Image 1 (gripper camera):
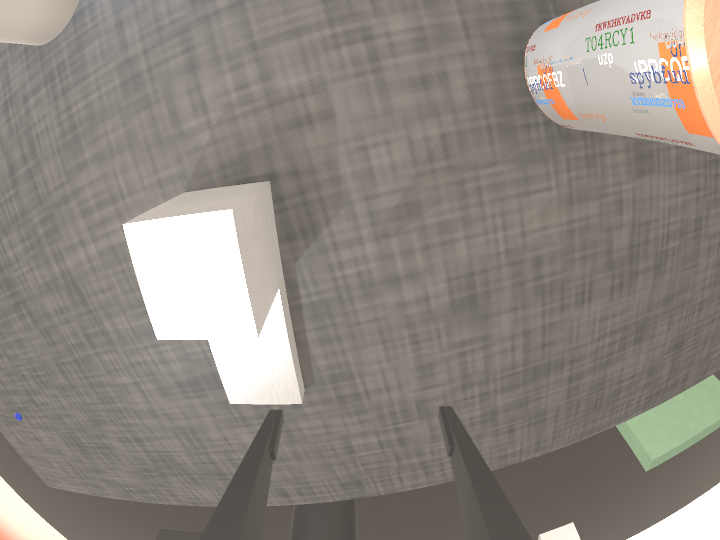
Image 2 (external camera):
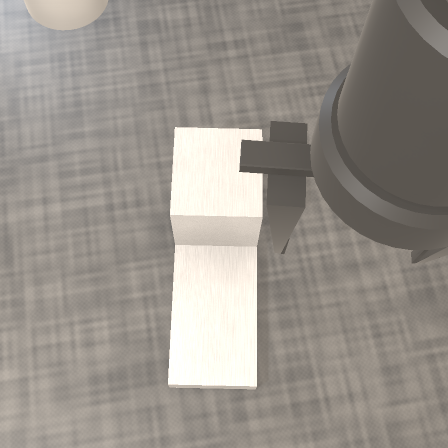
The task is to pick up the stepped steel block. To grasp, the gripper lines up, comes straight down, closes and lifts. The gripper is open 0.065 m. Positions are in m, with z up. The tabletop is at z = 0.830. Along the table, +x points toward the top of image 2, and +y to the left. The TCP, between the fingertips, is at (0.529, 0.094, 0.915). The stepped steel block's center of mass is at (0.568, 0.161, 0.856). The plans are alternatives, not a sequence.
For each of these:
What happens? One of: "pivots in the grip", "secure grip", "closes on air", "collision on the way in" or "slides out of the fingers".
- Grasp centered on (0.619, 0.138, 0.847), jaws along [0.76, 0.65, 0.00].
slides out of the fingers
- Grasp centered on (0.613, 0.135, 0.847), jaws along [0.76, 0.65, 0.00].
slides out of the fingers
